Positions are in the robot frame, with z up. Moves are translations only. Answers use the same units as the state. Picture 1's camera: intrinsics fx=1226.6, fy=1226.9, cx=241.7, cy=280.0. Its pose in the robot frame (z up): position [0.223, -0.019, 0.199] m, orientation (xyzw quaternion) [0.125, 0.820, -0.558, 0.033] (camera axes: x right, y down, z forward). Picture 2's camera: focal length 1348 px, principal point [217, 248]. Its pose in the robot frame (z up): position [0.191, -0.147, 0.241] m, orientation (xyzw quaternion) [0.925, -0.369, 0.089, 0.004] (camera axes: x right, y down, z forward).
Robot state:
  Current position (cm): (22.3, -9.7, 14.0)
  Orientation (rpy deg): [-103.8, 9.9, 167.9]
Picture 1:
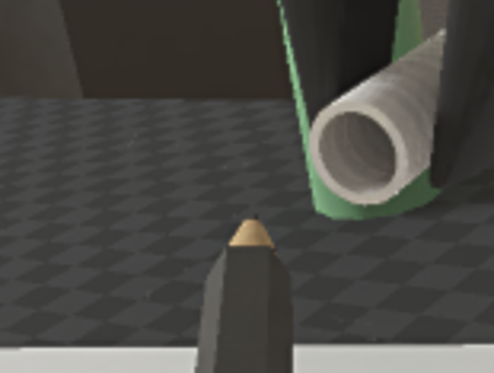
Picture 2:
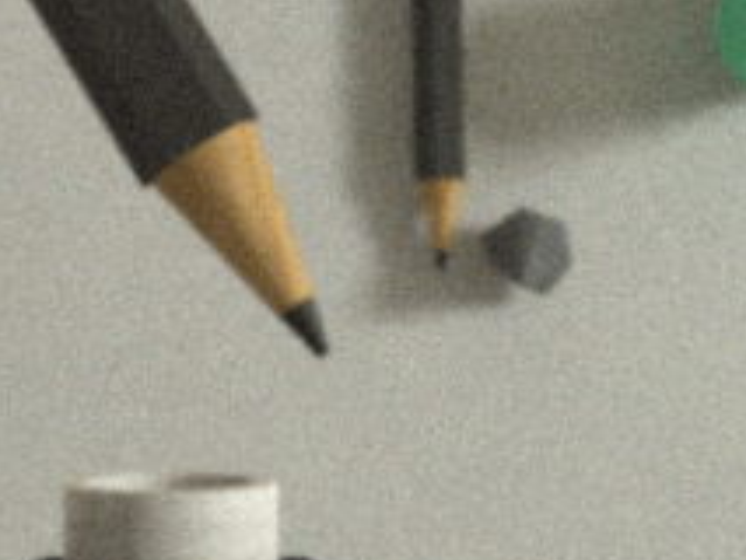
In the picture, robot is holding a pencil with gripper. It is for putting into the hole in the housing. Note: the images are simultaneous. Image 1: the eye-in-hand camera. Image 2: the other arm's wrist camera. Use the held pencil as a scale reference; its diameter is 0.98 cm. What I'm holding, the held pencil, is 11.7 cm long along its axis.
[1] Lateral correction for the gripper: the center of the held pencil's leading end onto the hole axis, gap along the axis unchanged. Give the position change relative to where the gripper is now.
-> (-0.8, 0.8, 0.5)
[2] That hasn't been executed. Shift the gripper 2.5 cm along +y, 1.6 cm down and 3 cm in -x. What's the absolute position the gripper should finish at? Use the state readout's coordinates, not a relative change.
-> (19.3, -7.2, 12.4)
